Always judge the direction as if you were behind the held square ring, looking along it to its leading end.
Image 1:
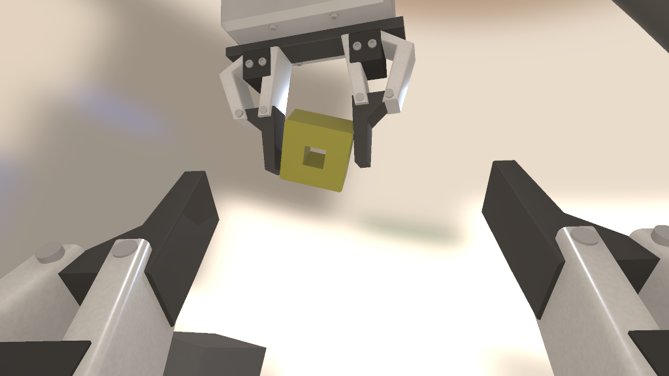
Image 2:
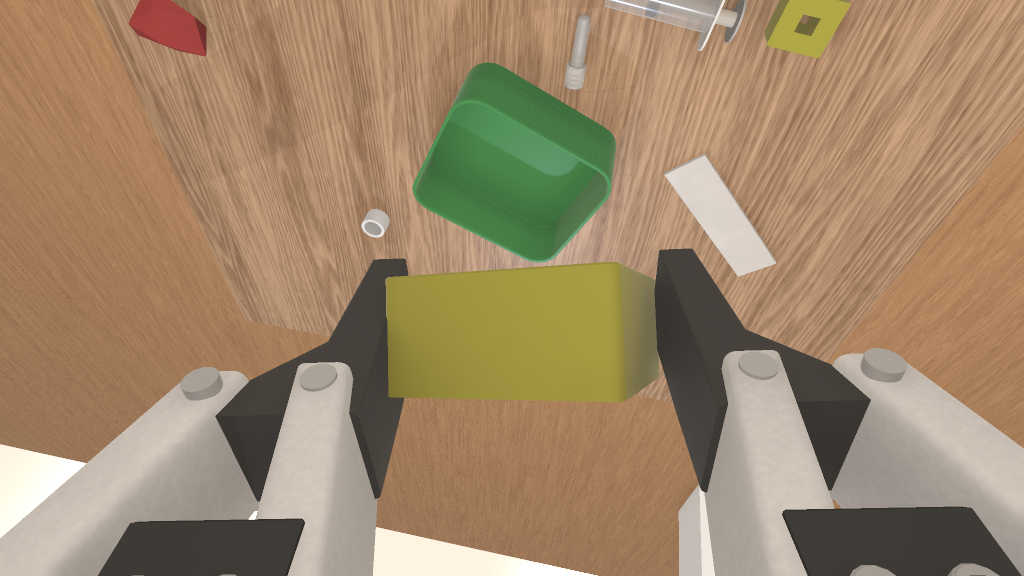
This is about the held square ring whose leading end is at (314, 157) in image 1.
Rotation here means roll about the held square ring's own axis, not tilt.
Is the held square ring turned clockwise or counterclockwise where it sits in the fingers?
Counterclockwise

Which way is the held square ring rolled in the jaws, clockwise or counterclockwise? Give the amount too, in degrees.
Counterclockwise, 20°
